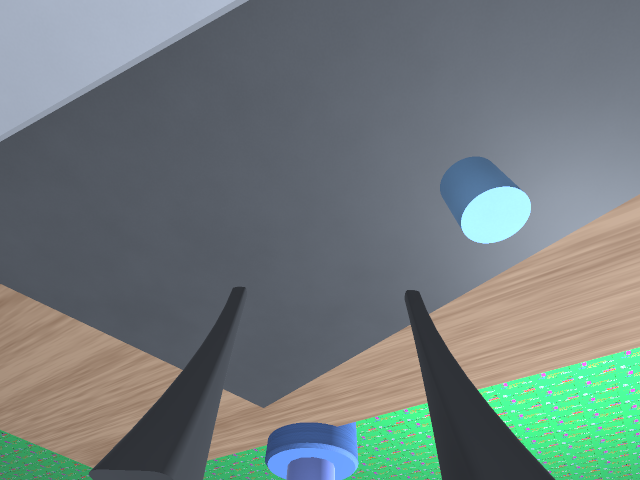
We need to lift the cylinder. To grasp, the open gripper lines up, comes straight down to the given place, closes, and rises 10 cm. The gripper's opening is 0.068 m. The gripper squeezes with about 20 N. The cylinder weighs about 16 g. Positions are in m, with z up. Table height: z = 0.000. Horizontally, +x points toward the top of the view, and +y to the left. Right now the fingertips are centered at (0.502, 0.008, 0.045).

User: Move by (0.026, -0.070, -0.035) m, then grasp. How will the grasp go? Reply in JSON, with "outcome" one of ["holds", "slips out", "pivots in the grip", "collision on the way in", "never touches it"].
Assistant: {"outcome": "holds"}

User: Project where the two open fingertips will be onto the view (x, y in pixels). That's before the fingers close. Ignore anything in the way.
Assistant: (404, 201) and (551, 203)

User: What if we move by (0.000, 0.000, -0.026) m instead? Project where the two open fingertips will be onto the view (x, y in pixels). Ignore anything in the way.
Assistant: (257, 253) and (394, 256)

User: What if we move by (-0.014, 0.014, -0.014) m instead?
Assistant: (228, 291) and (366, 294)
